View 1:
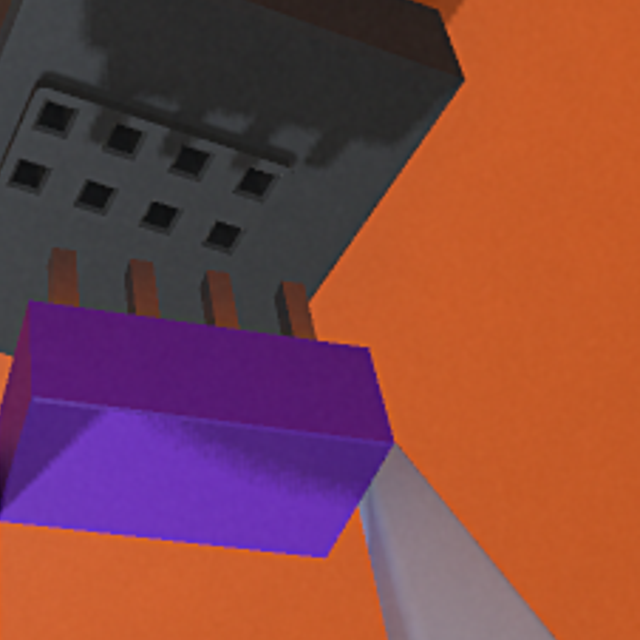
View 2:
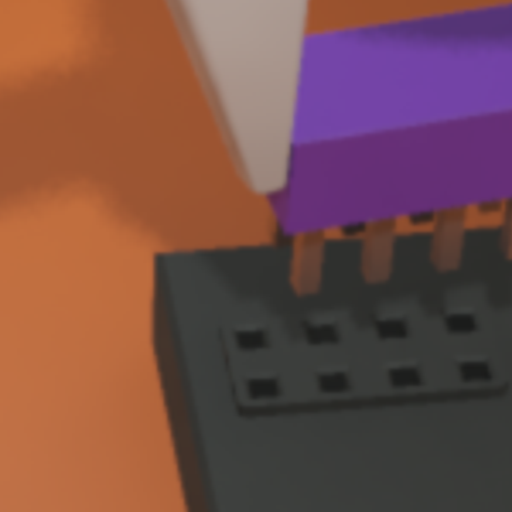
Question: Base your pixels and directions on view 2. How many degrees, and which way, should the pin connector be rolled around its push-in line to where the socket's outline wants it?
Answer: 9° clockwise.

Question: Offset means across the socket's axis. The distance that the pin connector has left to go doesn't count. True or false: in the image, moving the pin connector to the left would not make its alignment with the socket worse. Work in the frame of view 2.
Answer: True

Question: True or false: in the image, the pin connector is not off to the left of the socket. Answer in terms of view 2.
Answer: True

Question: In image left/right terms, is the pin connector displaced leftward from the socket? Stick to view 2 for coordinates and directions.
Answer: No

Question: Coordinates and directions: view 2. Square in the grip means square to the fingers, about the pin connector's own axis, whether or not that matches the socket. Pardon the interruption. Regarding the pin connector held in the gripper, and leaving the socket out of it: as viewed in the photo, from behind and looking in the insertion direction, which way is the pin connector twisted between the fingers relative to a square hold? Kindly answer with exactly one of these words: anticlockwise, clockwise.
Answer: clockwise

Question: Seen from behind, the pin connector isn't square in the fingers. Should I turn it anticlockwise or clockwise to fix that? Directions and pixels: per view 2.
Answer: anticlockwise

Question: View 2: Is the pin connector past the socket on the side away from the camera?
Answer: No

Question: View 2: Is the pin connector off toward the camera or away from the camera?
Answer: toward the camera

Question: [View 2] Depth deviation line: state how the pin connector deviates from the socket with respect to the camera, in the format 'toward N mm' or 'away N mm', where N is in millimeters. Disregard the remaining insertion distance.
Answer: toward 1.2 mm
